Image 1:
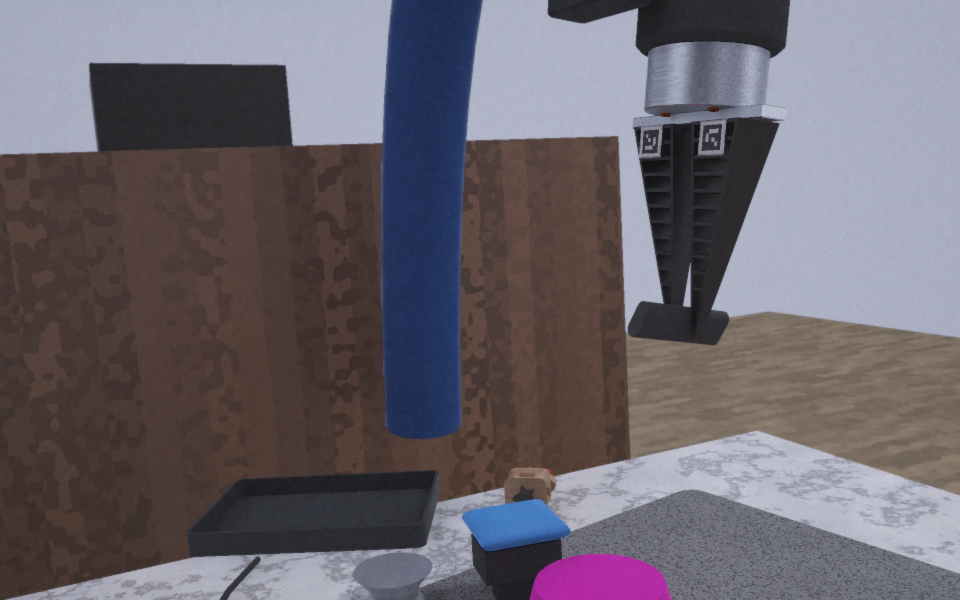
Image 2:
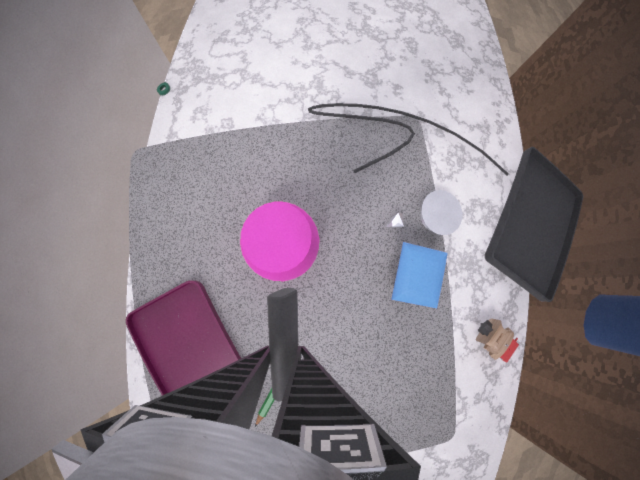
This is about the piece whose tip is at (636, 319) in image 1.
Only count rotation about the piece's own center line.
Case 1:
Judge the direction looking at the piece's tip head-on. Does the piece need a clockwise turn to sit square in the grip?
no

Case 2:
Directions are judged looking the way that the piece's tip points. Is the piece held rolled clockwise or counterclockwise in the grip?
counterclockwise

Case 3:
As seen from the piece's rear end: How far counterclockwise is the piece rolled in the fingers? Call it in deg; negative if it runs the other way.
24

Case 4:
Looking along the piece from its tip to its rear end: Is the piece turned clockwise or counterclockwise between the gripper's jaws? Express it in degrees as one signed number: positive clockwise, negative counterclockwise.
24

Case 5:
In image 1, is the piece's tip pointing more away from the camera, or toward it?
toward
